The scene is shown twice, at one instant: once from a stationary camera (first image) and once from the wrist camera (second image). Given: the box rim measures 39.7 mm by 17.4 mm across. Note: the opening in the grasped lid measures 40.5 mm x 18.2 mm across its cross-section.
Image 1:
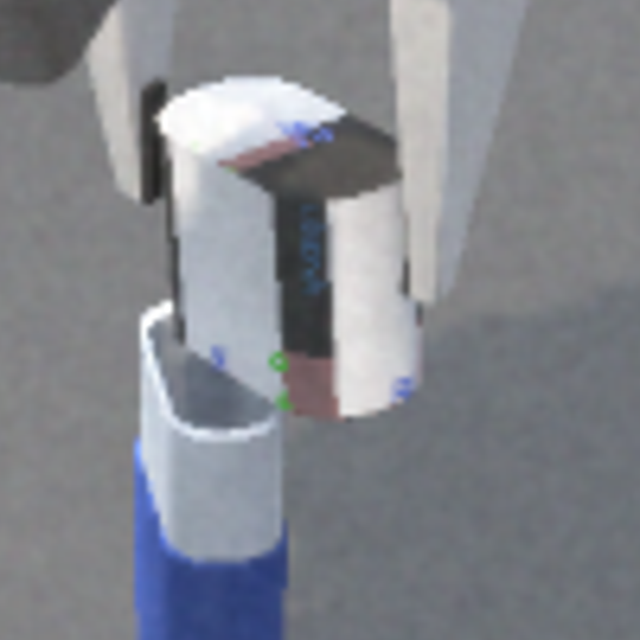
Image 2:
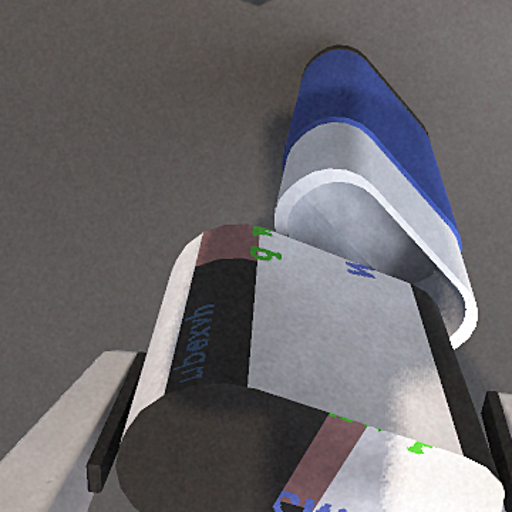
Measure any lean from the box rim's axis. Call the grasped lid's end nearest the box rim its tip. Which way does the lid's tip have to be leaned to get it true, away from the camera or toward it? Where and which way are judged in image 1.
Away
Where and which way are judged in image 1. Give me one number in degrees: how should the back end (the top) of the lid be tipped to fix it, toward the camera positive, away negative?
+3°
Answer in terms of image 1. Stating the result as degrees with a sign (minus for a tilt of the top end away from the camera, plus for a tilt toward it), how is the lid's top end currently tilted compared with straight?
-3°
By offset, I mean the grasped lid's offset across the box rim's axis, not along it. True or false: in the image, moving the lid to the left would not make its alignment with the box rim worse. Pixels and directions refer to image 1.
True
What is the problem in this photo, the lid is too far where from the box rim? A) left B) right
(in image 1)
B
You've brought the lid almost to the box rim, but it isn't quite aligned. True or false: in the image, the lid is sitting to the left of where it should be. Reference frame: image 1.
False
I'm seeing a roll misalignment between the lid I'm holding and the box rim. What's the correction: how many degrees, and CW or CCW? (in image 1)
24° CW
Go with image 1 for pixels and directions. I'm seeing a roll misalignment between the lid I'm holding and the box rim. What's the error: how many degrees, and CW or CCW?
24° CCW
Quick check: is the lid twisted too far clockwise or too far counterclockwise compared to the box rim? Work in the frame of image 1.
counterclockwise
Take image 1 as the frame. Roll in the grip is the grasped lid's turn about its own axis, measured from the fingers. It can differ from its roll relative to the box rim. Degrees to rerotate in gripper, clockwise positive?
-19°
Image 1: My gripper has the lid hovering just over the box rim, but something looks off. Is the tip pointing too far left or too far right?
Too far right.
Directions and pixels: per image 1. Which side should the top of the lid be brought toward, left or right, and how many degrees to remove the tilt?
Right, 4°
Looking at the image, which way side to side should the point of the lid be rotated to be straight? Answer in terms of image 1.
Left
